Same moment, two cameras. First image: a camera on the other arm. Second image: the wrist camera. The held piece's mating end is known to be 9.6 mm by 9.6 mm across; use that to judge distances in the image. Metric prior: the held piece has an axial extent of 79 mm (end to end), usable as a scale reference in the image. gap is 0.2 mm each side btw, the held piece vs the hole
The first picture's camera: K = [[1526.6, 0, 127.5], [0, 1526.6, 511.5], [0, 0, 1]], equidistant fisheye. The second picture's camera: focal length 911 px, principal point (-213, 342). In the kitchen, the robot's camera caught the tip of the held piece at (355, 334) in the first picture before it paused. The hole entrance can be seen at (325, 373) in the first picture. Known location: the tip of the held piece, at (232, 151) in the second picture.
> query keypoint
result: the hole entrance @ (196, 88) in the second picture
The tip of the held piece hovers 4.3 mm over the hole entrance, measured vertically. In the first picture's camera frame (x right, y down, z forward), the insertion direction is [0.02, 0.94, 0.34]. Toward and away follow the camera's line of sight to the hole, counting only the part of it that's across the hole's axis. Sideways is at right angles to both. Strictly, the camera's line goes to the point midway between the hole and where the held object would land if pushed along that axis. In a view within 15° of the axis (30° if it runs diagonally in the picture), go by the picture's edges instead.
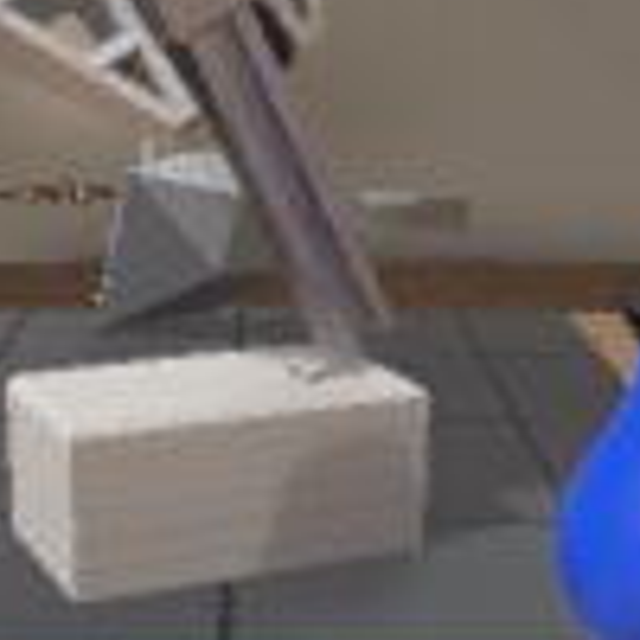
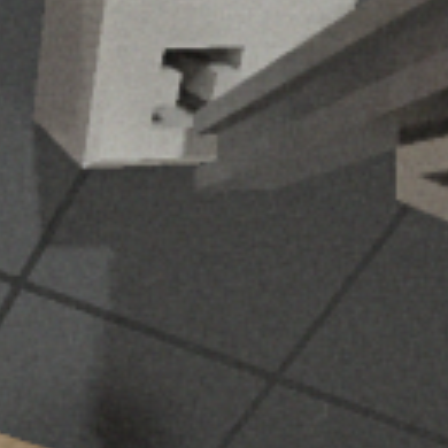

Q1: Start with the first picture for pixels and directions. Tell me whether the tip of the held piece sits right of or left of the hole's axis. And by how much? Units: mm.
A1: Right, 4 mm
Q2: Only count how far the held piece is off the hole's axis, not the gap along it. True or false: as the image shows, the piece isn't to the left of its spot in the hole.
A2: True
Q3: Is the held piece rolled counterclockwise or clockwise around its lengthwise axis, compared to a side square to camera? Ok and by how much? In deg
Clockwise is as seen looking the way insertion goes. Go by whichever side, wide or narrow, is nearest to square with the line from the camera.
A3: Unclear from this view: somewhere between 10° clockwise and 37° counterclockwise. I'd look again from closer, or from another side.
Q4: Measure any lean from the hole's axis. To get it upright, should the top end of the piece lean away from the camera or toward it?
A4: away
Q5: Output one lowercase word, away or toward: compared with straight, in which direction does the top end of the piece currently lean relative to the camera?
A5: toward
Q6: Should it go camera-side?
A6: Yes.
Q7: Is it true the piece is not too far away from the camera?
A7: No
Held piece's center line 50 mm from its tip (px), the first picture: (217, 45)
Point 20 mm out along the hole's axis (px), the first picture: (327, 237)
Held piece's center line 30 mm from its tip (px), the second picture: (366, 88)
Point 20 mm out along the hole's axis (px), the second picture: (280, 136)
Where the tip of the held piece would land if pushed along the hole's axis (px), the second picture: (216, 141)
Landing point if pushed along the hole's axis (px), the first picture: (354, 362)
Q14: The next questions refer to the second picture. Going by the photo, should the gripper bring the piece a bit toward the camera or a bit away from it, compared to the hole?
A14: A bit toward the camera, 7 mm.
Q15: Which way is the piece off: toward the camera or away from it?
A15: Away from the camera, 7 mm.
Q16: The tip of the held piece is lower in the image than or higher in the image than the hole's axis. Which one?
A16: Lower
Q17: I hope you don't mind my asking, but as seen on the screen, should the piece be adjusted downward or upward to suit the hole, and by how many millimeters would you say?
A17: Upward, 4 mm
